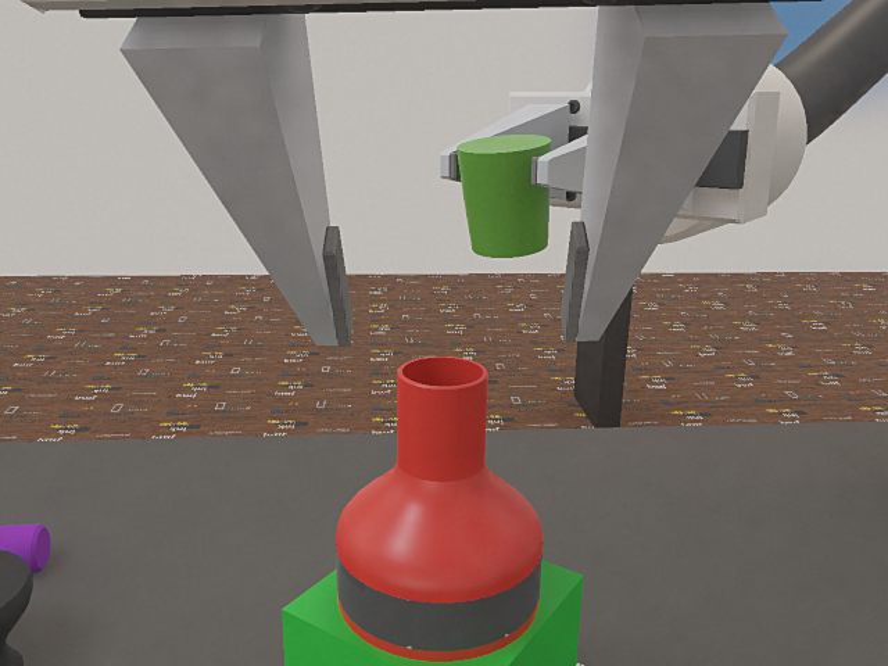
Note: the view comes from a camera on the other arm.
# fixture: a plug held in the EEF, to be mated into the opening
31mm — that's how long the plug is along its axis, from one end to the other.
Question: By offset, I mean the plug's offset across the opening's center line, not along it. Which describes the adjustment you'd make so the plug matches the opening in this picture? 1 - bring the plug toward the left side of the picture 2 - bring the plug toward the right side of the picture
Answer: 1

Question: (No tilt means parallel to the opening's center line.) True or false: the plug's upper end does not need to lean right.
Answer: false

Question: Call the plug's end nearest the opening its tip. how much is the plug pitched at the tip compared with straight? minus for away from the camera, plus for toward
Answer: -6°
